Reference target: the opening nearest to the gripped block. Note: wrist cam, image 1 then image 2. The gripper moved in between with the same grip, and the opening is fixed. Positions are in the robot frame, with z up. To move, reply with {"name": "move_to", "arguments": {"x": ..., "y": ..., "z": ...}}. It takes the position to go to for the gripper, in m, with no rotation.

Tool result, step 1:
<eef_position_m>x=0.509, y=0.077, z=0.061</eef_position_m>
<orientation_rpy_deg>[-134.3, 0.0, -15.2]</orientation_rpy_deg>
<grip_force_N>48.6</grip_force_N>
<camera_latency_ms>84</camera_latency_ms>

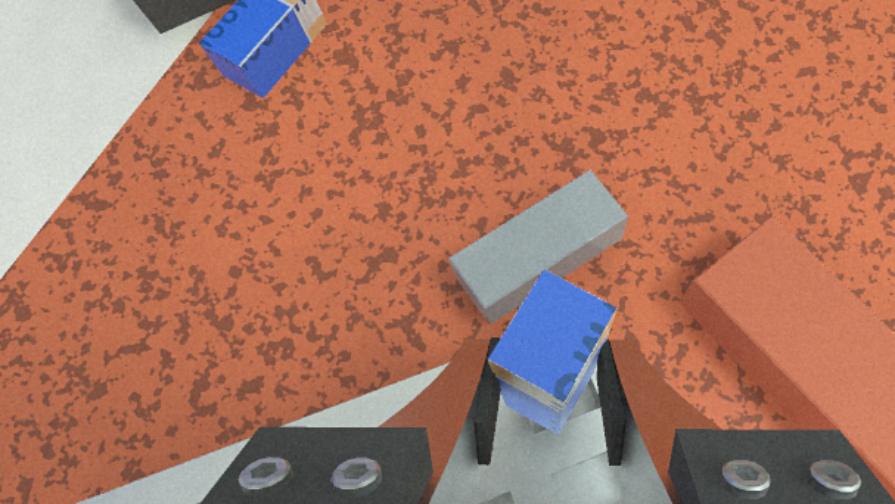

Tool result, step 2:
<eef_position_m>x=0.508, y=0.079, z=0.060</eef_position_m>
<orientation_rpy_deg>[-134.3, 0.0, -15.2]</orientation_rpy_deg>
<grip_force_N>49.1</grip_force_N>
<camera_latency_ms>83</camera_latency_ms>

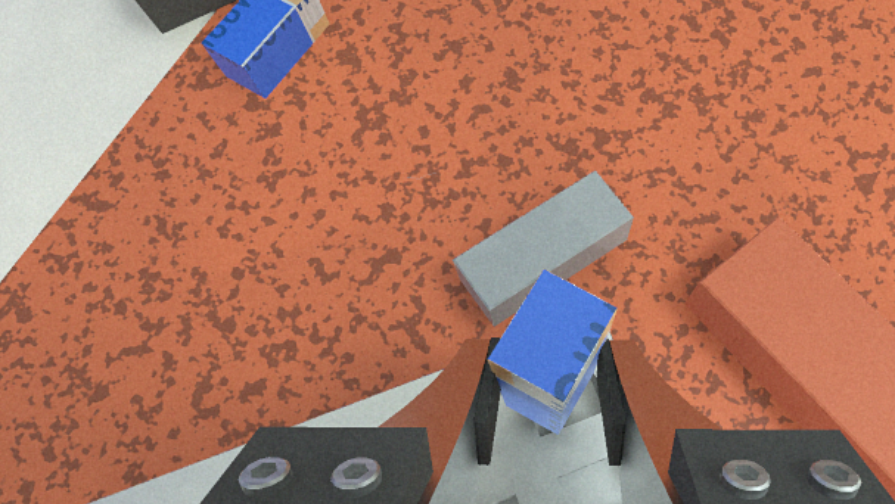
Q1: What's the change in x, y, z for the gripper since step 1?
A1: x=-0.001, y=0.002, z=-0.001

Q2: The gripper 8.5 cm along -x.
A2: {"name": "move_to", "arguments": {"x": 0.423, "y": 0.079, "z": 0.060}}
